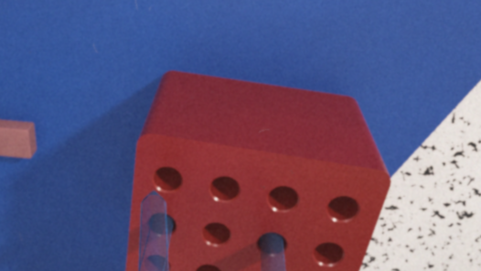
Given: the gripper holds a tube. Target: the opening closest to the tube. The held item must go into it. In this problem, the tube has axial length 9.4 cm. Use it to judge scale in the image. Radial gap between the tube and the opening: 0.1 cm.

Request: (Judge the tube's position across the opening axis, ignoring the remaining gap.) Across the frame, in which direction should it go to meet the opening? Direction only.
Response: right
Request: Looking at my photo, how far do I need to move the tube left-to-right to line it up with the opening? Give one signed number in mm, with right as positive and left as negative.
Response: +3.7 mm
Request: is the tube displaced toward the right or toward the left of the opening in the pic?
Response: toward the left
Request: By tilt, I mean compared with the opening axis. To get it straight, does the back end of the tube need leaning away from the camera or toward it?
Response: Away from the camera
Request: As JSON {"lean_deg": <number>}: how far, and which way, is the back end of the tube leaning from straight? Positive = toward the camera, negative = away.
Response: {"lean_deg": 4.7}
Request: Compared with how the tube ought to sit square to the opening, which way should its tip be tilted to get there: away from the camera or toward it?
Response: Toward it
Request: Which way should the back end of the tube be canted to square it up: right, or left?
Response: It should be canted left.
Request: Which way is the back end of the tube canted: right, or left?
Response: It's canted right.
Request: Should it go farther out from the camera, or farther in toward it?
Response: Farther out from the camera, 1.0 mm.
